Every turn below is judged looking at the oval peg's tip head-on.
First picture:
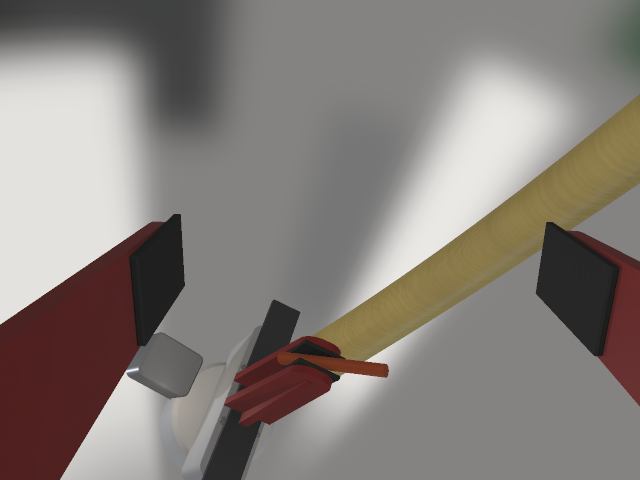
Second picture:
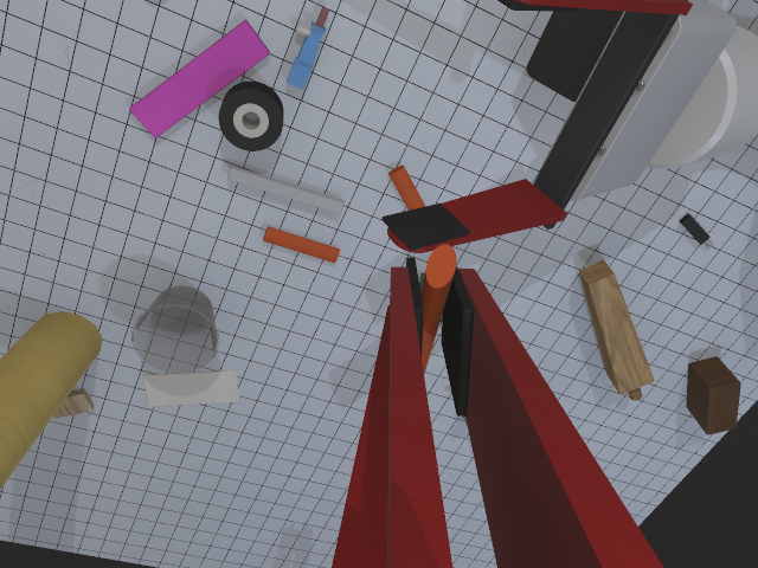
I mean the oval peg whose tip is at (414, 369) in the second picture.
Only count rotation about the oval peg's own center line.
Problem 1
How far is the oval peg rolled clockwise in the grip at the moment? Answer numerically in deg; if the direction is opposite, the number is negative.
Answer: -16
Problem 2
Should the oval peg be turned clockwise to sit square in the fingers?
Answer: Yes
